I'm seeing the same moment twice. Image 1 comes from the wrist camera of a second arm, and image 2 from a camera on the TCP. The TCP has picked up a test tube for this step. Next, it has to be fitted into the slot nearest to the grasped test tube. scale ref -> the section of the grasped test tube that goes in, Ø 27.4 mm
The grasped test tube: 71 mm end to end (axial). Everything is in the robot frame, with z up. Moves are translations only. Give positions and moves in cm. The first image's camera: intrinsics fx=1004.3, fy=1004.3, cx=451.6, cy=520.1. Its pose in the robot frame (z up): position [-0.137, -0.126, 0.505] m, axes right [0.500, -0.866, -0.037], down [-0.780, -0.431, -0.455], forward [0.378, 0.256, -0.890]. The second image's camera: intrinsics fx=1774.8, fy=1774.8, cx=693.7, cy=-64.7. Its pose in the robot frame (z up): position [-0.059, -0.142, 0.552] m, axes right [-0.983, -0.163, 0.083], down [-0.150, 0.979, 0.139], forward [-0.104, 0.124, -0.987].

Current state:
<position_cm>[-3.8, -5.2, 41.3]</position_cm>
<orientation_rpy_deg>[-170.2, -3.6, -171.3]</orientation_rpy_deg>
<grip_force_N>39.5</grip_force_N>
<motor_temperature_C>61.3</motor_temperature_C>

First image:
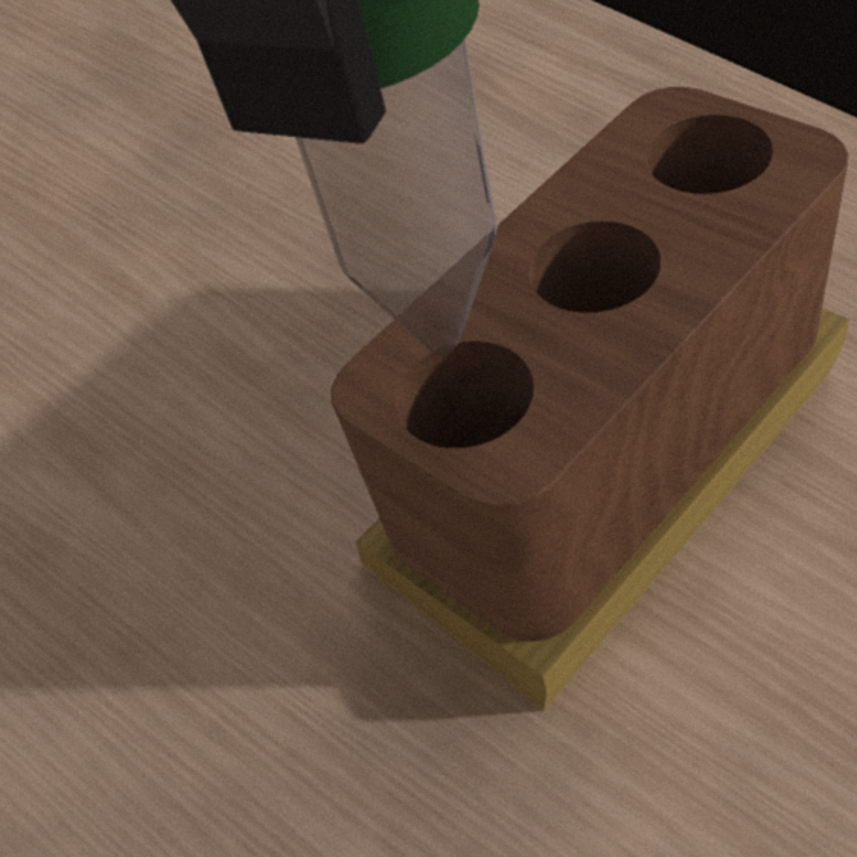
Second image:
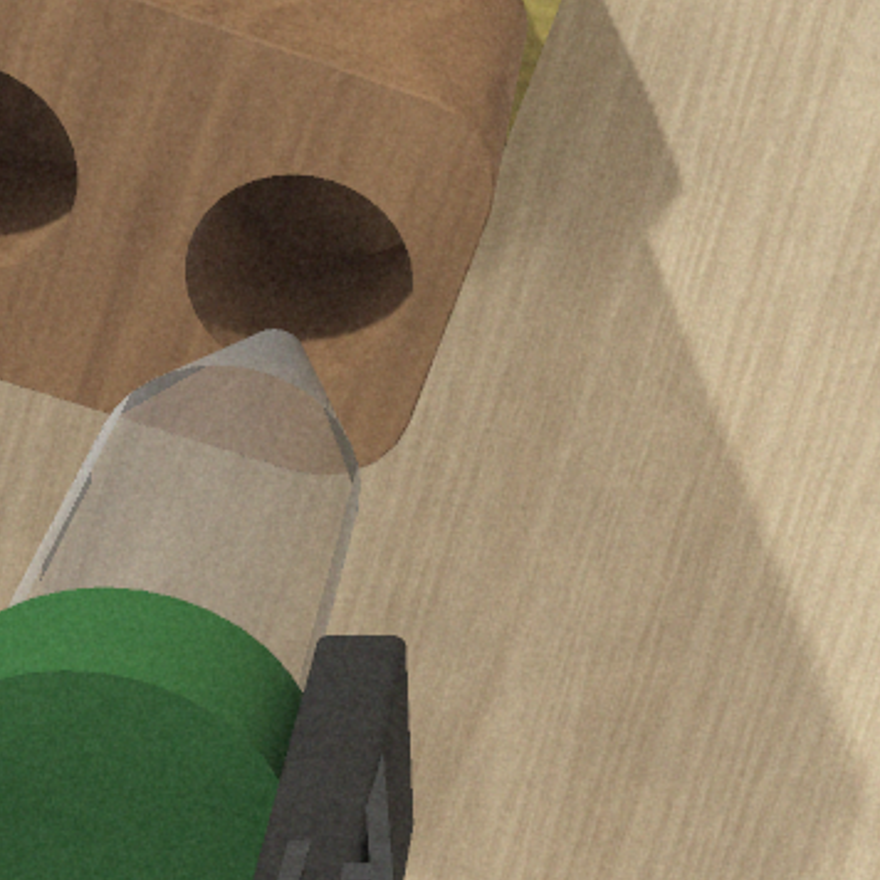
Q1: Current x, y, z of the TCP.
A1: [-3.8, -5.2, 41.3]

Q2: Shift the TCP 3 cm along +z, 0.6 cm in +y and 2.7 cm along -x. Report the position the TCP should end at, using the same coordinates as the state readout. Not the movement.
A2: [-6.5, -4.6, 44.3]

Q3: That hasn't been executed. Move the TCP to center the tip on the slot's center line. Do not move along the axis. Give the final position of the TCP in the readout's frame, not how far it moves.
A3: [-3.8, -5.4, 41.3]
